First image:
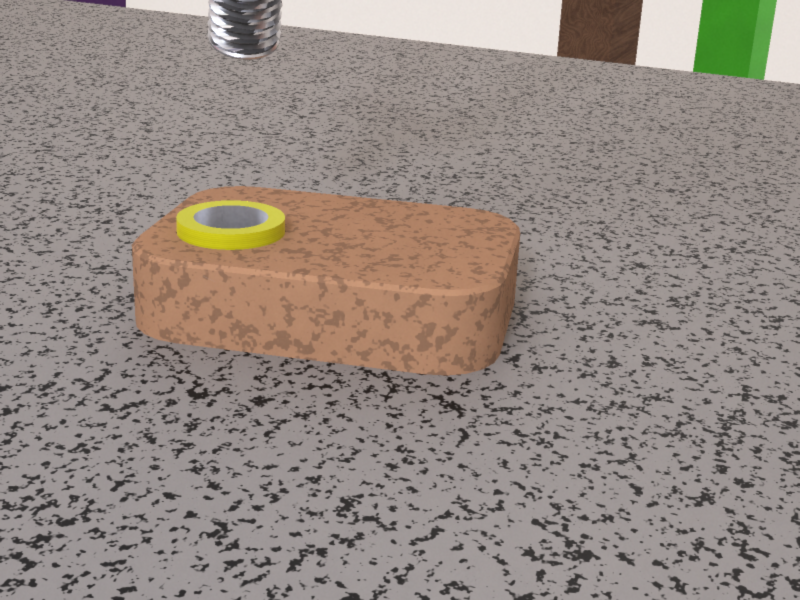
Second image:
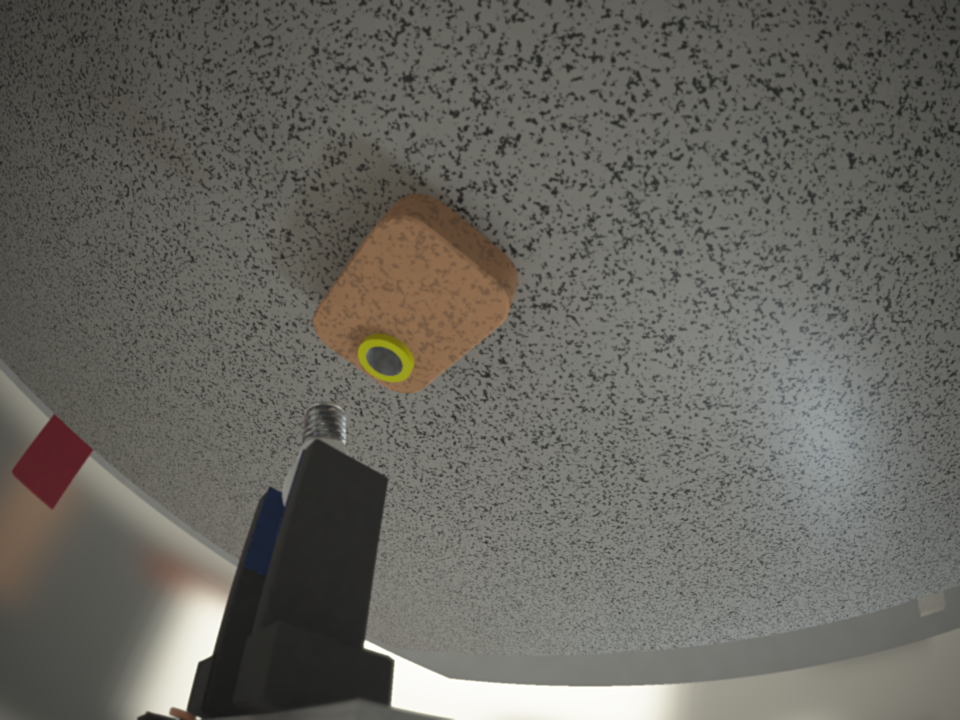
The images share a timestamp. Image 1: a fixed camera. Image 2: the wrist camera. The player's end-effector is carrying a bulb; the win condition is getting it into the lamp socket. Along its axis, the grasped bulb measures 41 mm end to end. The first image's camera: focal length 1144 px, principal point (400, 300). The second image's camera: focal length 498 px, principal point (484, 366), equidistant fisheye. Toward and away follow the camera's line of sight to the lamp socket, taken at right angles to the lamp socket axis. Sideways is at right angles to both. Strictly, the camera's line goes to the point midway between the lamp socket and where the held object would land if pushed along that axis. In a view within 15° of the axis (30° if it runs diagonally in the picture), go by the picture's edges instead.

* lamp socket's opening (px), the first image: (231, 216)
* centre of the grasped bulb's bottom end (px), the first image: (243, 41)
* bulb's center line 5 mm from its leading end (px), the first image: (244, 18)
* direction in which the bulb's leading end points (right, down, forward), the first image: [-0.13, 0.71, 0.69]
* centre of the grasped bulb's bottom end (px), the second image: (325, 413)
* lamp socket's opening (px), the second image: (384, 361)
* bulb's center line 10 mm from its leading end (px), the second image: (324, 439)
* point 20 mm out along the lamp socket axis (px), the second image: (363, 401)
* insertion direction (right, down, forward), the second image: [0.23, -0.68, 0.70]
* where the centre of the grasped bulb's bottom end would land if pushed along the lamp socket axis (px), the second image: (363, 347)
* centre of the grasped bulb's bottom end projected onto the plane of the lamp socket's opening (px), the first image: (245, 203)

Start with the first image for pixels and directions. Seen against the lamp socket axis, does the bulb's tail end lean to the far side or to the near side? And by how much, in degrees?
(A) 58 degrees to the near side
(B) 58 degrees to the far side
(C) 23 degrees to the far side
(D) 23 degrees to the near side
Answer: D

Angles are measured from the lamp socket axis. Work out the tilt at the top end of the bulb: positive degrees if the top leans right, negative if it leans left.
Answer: +3°

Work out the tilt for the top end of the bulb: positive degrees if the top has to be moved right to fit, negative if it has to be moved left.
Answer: -3°

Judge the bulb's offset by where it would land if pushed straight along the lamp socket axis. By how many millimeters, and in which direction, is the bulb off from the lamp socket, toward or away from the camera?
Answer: 8.7 mm away from the camera

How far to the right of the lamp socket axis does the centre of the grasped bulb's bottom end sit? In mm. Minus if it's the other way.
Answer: 2.9

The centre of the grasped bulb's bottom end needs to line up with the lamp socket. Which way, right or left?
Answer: left
